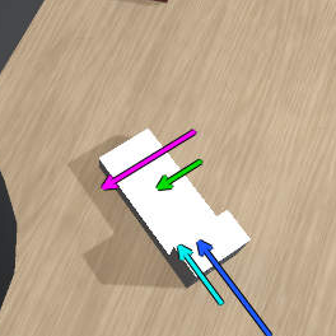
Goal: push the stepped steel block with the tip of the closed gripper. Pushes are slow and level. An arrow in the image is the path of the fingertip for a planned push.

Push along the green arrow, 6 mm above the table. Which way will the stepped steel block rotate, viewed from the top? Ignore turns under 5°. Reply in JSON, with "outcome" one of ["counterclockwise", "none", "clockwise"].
{"outcome": "counterclockwise"}
